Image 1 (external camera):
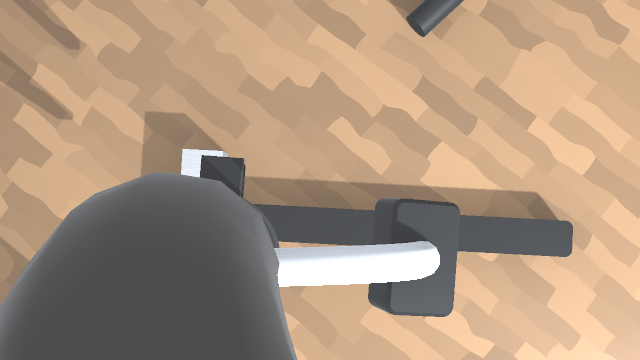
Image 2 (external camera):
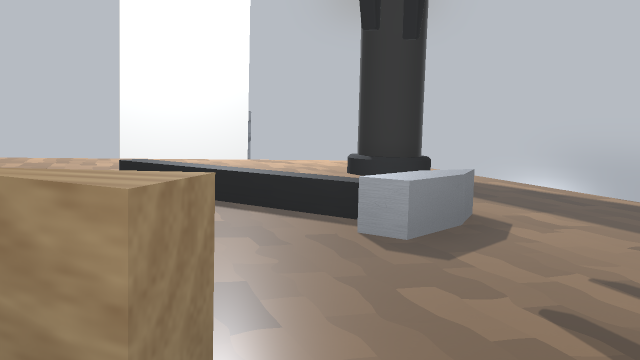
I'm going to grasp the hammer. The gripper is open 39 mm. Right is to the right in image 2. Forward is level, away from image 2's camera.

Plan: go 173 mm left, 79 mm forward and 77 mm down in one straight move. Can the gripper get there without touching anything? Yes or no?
Yes
